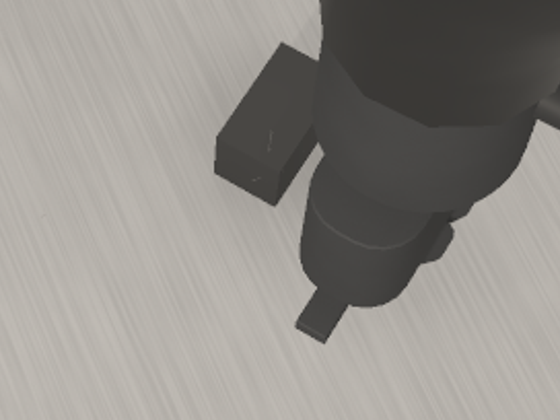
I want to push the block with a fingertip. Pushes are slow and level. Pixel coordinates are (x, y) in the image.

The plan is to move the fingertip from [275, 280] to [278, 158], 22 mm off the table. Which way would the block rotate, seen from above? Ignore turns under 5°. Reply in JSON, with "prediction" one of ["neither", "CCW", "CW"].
{"prediction": "neither"}

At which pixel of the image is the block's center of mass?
[278, 124]
